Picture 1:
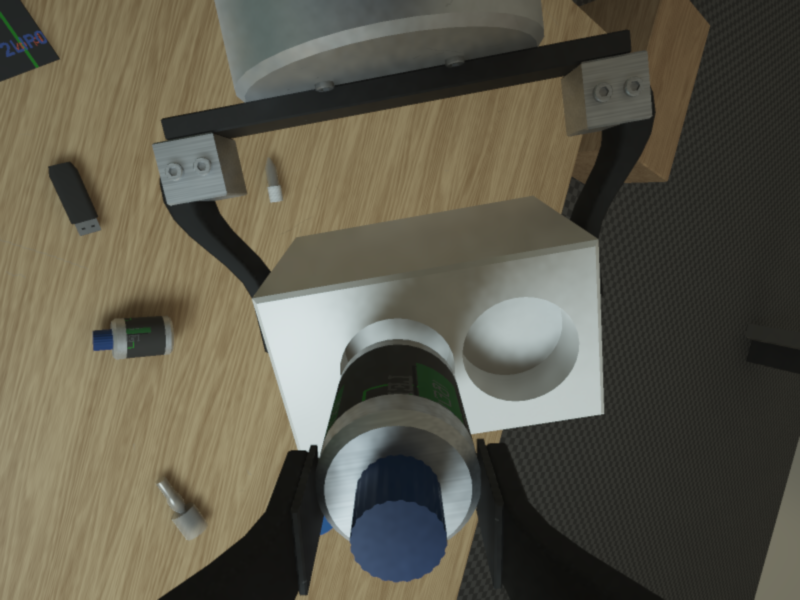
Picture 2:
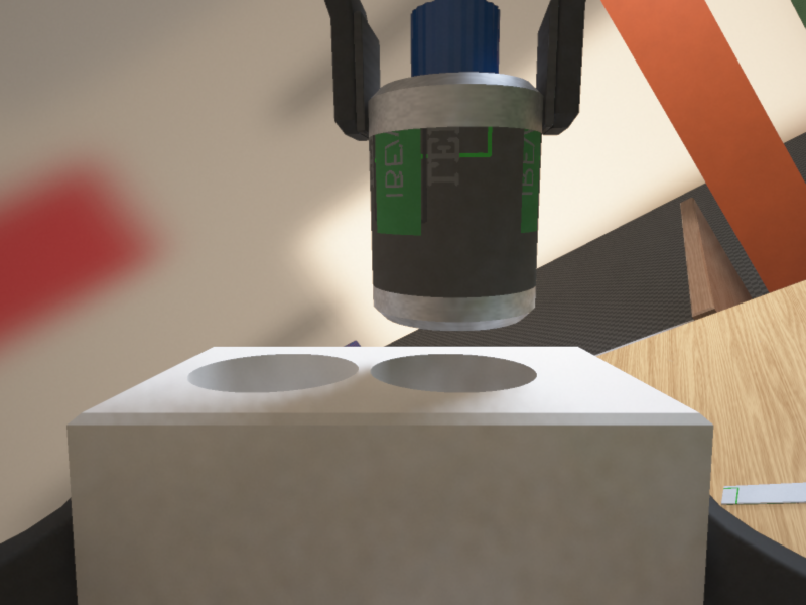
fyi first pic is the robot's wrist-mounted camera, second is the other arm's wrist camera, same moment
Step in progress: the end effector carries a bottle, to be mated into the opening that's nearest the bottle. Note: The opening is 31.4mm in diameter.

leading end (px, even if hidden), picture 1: (397, 392)
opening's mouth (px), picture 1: (397, 371)
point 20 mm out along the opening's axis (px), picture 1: (398, 413)
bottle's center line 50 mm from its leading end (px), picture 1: (398, 535)
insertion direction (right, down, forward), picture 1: [-0.01, -0.36, 0.93]
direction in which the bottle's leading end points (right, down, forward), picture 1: [-0.01, -0.26, 0.97]
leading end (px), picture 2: (452, 312)
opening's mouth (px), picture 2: (452, 370)
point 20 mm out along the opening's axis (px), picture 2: (453, 265)
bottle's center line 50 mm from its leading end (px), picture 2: (454, 23)
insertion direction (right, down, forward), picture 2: [0.00, 1.00, 0.09]
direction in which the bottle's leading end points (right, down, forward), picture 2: [0.01, 0.98, 0.20]
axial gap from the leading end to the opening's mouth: 11 mm
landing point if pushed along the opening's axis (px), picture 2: (452, 370)
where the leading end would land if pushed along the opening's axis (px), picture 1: (397, 370)
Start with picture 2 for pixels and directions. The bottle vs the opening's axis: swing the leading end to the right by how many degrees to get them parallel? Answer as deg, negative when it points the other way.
-0.1
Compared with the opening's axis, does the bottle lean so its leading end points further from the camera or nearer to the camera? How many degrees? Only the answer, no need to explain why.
further, 6.2 degrees
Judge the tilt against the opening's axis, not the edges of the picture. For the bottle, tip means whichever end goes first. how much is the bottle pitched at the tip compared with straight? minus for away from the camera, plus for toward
-6.2°
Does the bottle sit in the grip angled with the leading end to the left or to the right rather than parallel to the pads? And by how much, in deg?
0.0 degrees
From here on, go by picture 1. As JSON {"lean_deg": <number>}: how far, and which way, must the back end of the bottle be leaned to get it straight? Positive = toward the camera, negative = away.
{"lean_deg": -6.2}
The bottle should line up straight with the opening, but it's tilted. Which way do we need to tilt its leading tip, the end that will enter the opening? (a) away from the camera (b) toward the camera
b
